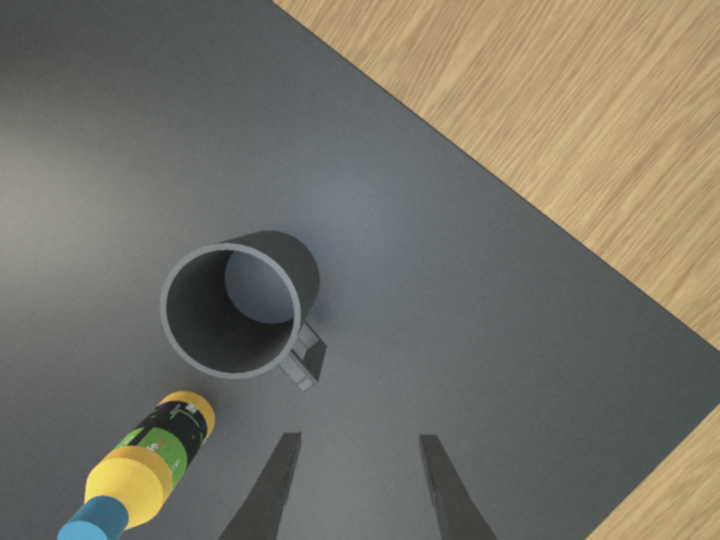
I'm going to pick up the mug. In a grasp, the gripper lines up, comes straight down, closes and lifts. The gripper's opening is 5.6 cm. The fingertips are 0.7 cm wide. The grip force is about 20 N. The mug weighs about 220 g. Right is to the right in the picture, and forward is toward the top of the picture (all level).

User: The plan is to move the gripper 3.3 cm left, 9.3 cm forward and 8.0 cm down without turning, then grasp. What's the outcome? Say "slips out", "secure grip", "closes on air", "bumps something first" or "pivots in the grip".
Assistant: bumps something first

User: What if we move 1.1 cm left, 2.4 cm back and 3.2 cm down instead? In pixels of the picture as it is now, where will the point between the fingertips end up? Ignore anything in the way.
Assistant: (341, 441)

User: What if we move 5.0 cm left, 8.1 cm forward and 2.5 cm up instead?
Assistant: (225, 282)
